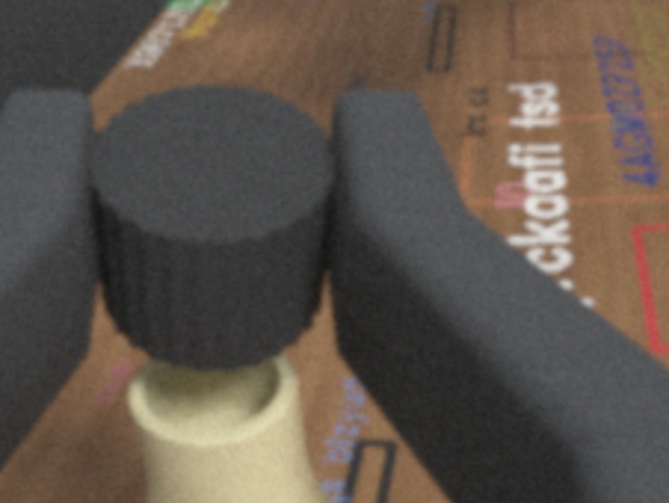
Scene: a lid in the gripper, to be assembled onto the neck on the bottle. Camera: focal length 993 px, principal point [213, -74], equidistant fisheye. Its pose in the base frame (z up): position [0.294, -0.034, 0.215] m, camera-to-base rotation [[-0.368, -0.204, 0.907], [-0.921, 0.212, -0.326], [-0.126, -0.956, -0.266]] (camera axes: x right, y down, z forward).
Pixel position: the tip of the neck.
[212, 383]

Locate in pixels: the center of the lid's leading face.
[212, 286]

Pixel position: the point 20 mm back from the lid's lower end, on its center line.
[212, 159]

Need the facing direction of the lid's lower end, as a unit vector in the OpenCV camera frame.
[0.00, 0.89, 0.45]

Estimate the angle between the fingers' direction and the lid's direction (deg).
90°

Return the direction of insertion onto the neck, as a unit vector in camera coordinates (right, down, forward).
[0.13, 0.96, 0.27]

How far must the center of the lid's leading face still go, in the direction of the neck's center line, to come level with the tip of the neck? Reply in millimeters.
12.4 mm

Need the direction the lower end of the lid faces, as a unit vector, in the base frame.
[0.22, 0.04, -0.97]

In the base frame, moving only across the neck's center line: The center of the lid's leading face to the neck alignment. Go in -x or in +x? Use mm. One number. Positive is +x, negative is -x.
-2.9

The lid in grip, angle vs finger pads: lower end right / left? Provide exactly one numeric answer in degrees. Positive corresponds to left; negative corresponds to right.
0

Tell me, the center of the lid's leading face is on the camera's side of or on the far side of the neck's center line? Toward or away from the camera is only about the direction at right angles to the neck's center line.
Far side

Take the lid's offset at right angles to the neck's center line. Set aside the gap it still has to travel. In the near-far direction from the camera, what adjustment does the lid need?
Move it nearer the camera.

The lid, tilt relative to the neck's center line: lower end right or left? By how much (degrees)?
Left, 6°

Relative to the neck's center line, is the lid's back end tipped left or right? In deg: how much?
Right, 6°

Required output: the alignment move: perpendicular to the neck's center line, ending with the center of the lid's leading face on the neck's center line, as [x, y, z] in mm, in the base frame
[-2.9, 2.9, 0.0]

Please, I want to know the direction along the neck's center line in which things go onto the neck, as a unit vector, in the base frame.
[0.00, 0.00, -1.00]

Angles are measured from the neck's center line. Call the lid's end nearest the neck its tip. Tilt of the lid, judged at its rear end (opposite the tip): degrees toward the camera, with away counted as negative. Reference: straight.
12°
